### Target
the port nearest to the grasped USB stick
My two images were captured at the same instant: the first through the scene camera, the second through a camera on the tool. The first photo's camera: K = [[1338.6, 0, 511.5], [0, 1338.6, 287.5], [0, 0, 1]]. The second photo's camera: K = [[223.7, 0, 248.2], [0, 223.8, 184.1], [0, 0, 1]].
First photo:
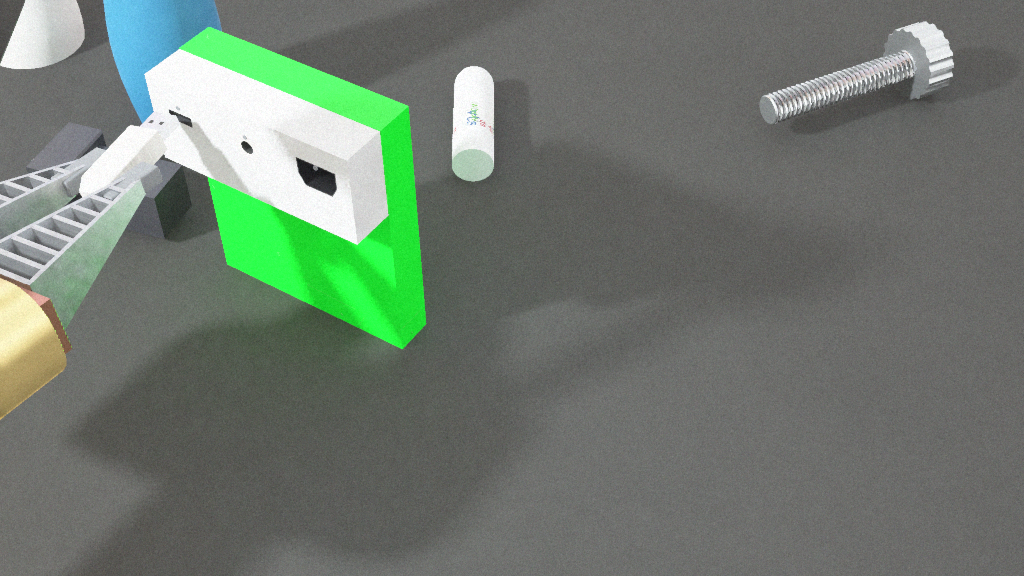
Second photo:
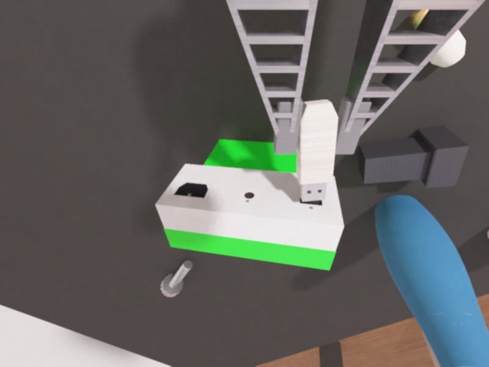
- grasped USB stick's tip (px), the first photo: [167, 117]
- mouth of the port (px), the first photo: [180, 118]
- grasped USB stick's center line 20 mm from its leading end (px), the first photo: [136, 150]
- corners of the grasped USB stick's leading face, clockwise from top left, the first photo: [153, 111], [176, 115], [180, 123], [158, 120]
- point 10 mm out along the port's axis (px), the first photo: [163, 131]
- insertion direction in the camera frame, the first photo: [0.54, -0.60, 0.59]
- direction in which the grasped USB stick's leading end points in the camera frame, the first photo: [0.45, -0.71, 0.55]
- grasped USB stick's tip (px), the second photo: [312, 198]
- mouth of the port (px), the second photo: [310, 201]
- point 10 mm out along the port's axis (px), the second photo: [313, 187]
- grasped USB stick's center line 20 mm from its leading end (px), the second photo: [314, 164]
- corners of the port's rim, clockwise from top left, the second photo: [299, 197], [322, 200], [322, 205], [299, 203]
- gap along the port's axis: 7 mm
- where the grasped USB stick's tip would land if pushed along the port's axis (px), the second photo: [311, 207]
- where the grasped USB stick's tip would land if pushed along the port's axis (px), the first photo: [178, 109]

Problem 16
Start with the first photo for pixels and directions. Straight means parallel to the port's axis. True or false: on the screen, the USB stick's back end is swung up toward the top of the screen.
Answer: False

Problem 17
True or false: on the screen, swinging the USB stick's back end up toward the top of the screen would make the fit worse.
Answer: False

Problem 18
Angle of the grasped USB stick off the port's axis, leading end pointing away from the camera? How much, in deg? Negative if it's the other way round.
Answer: 0

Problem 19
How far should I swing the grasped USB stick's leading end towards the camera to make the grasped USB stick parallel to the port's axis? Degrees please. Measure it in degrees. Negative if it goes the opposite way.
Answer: 0

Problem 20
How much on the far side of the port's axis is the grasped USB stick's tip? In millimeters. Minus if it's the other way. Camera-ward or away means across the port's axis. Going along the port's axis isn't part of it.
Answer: -3

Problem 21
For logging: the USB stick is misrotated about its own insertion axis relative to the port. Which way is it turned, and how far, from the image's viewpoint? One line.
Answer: counterclockwise 11 degrees

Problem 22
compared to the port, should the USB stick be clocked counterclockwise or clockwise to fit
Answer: clockwise

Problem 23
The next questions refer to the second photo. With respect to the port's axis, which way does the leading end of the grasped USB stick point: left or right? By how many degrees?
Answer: 7 deg right

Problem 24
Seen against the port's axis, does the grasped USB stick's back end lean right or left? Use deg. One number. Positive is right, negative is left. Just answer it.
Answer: -7

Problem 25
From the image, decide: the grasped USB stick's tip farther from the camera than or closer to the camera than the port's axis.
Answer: closer
